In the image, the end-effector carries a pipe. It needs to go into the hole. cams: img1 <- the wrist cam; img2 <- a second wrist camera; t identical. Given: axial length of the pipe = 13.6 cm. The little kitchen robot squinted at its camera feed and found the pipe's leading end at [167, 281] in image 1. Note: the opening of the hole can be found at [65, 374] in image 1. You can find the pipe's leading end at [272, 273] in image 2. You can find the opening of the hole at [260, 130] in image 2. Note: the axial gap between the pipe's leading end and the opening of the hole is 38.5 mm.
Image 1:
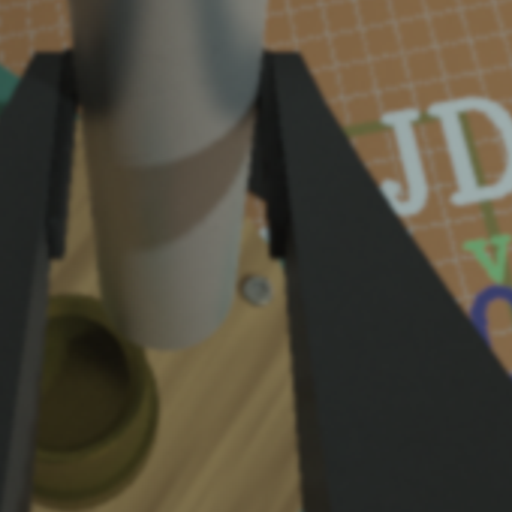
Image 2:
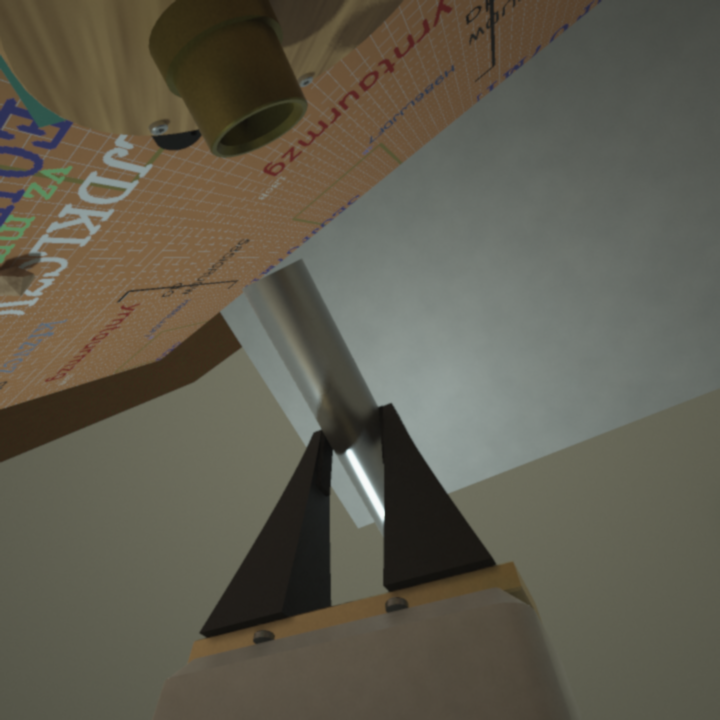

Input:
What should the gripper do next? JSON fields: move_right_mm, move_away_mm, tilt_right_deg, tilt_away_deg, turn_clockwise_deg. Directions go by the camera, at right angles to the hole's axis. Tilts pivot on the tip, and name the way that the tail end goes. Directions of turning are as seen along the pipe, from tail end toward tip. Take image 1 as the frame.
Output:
{"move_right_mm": -20.1, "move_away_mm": -0.7, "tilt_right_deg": 0, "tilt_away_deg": 0, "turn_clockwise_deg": 0}
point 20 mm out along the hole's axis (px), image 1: [58, 338]
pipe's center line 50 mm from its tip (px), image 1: [167, 144]
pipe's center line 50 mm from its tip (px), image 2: [336, 392]
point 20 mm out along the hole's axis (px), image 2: [292, 194]
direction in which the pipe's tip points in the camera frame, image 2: [-0.44, -0.86, -0.27]
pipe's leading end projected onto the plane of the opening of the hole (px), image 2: [212, 164]
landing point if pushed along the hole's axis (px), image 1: [166, 357]
